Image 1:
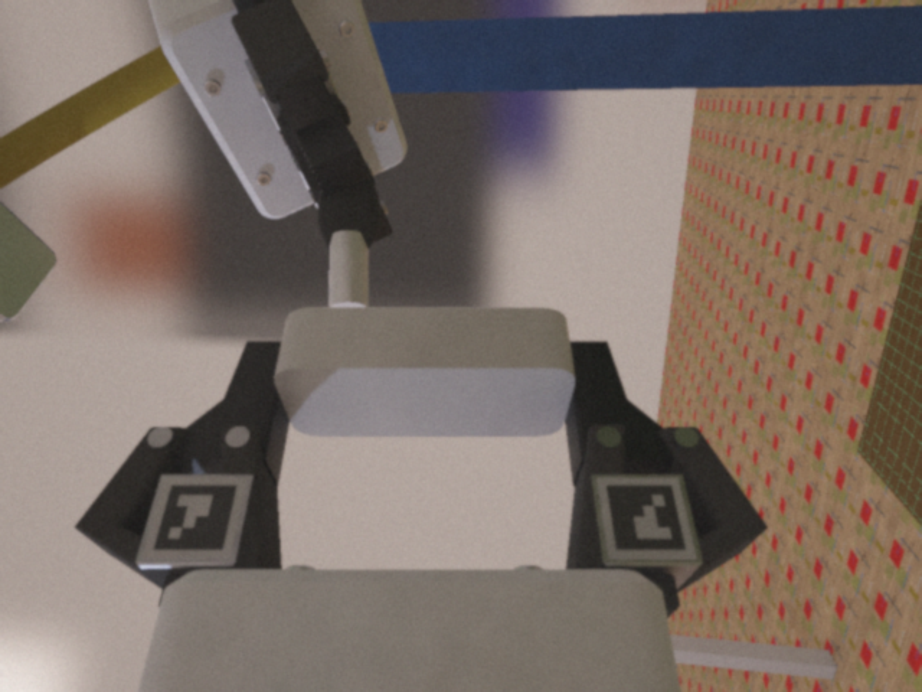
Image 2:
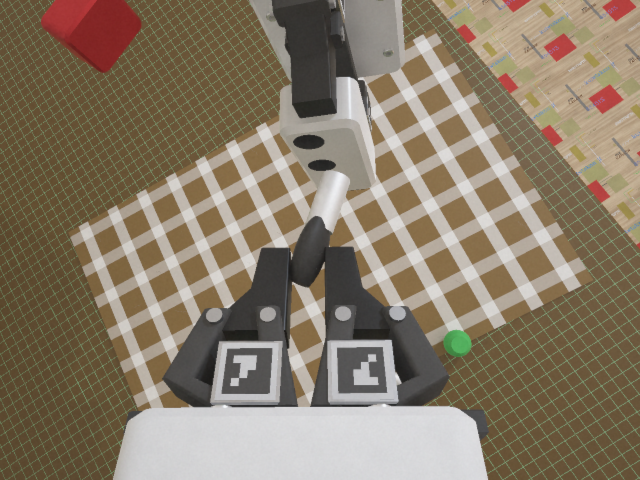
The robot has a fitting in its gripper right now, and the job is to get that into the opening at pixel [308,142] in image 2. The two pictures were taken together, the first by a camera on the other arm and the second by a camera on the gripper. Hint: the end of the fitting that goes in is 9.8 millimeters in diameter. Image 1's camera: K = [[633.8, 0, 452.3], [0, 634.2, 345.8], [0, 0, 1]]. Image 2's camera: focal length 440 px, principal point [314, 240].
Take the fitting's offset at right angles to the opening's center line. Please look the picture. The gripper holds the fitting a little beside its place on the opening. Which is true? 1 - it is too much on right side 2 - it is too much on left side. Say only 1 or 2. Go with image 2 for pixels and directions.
1
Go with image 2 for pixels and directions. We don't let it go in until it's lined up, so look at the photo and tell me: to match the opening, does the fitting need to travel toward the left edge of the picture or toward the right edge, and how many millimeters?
Toward the left edge, 9.5 mm
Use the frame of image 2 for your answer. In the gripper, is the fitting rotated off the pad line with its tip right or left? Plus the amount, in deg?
Right, 19.3°
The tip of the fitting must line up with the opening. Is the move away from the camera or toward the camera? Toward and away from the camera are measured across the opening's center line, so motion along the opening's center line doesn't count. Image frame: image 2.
Away
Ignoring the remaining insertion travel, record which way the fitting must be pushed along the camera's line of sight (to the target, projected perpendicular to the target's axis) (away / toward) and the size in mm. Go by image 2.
Away, 0.9 mm
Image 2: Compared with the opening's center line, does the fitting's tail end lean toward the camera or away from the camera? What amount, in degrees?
Away, 1.5°
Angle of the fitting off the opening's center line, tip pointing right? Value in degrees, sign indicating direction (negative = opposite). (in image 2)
19.3
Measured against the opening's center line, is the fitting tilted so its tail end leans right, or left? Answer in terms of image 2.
Left
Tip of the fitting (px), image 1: [348, 309]
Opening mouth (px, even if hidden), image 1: [332, 327]
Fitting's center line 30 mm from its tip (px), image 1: [349, 203]
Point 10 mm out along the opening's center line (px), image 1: [337, 294]
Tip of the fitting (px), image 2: [336, 176]
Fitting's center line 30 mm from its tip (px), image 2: [308, 258]
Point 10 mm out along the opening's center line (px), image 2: [309, 168]
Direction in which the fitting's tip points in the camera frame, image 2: [0.32, -0.92, 0.20]
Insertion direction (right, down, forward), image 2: [-0.01, -0.97, 0.25]
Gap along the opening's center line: 0.0135 m
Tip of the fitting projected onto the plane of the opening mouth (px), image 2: [336, 140]
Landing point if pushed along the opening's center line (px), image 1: [343, 352]
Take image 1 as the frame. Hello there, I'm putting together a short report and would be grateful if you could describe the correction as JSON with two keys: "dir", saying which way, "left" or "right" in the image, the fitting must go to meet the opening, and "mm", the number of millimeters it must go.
{"dir": "left", "mm": 3.3}
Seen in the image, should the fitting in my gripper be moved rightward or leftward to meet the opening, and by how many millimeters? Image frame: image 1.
Leftward, 3.3 mm
